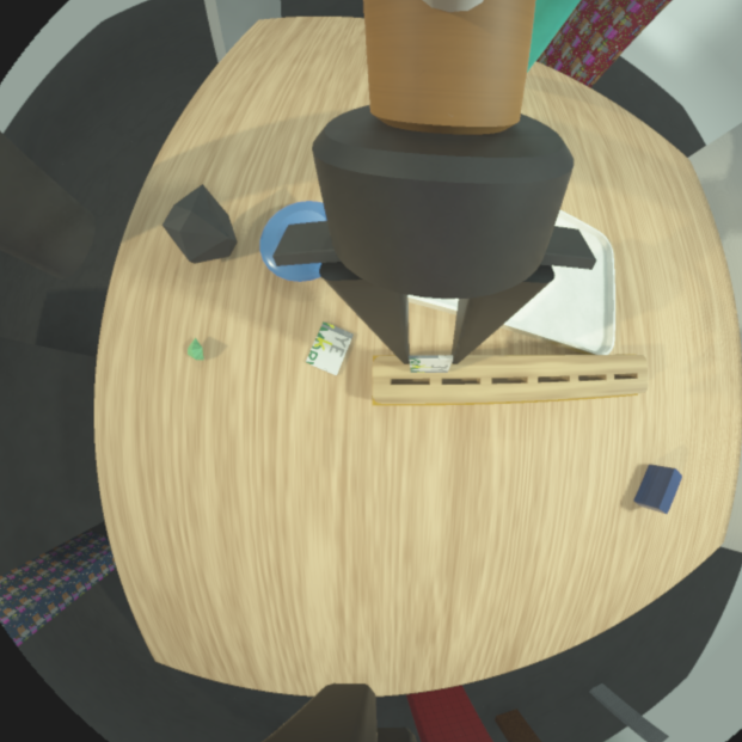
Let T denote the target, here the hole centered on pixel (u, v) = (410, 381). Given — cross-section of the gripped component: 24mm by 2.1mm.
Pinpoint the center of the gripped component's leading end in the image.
(429,371)
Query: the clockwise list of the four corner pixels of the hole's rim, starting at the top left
(390,378), (429,378), (430,384), (390,384)
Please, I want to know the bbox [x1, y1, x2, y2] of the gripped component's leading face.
[410, 369, 447, 372]
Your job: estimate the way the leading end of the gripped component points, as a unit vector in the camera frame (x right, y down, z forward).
[0.00, 0.29, 0.96]
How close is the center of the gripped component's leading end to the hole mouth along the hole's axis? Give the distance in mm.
Hard to tell from nearly end-on: roughly 0 to 5 mm. A look from the side would settle it.
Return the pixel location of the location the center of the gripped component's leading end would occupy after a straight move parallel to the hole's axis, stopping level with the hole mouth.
(428,371)
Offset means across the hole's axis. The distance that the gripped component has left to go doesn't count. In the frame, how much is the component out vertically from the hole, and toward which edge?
6.8 mm, toward the top edge
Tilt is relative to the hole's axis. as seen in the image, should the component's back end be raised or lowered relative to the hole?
it should be lowered.
